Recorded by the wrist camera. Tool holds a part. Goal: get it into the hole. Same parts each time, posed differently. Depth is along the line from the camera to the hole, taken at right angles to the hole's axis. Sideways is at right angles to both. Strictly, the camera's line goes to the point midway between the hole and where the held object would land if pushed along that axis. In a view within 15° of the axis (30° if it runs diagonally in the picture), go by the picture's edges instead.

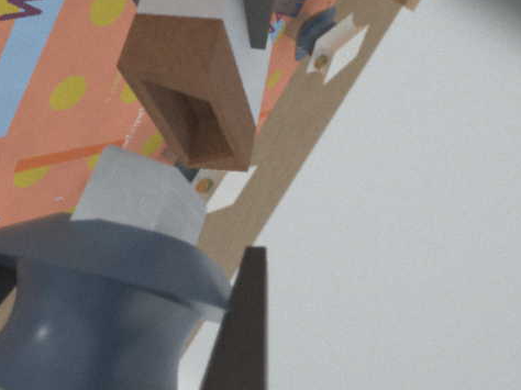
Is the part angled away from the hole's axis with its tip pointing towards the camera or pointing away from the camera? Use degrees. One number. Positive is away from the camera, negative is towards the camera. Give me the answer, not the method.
-5
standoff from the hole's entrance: 16.1 mm

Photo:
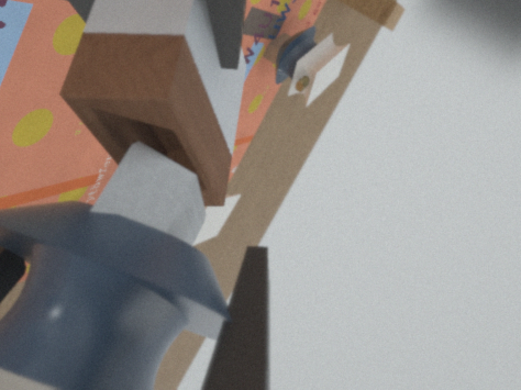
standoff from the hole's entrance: 3.3 mm

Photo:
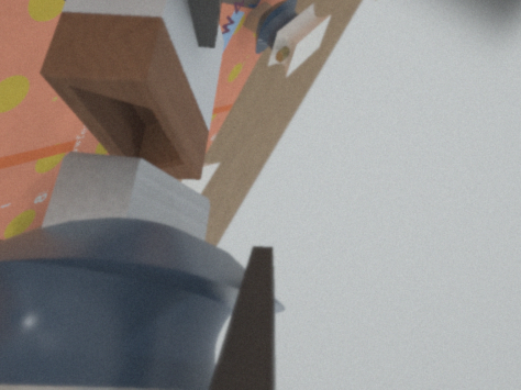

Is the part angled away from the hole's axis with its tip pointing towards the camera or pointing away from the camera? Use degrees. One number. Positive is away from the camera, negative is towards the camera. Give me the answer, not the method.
0
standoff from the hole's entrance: 9.1 mm

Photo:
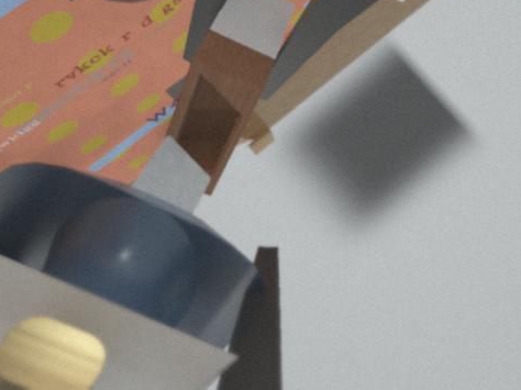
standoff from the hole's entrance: 27.5 mm

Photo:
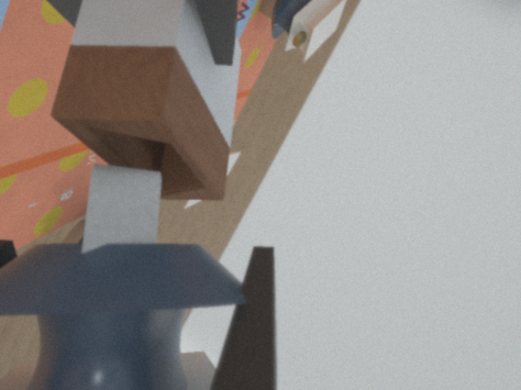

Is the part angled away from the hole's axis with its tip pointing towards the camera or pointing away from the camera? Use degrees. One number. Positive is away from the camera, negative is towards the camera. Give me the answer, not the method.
-9
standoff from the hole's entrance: 2.5 mm

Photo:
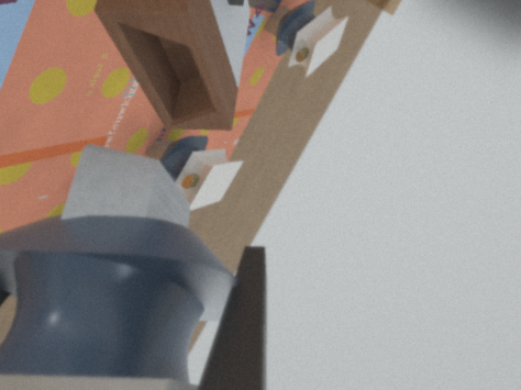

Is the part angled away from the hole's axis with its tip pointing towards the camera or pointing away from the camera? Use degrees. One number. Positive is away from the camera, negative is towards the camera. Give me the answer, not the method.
0
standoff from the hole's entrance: 26.0 mm

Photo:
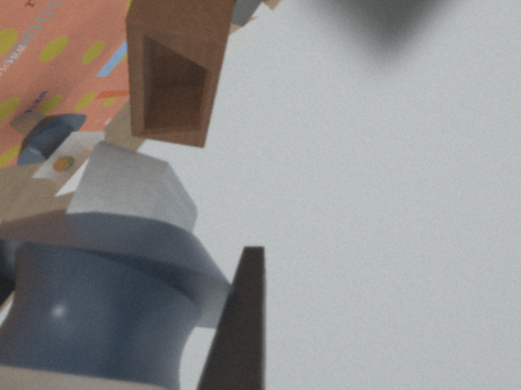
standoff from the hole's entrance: 19.4 mm

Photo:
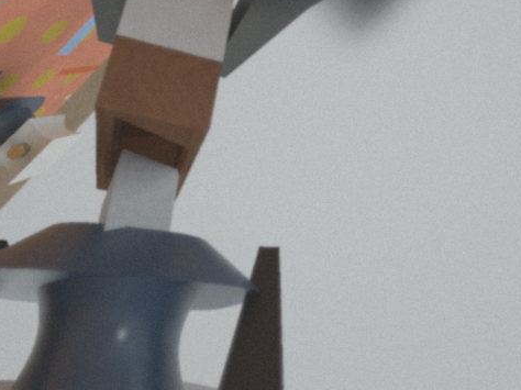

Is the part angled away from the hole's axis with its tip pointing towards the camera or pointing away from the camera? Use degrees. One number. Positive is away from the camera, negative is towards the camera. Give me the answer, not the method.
-1
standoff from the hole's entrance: 2.5 mm
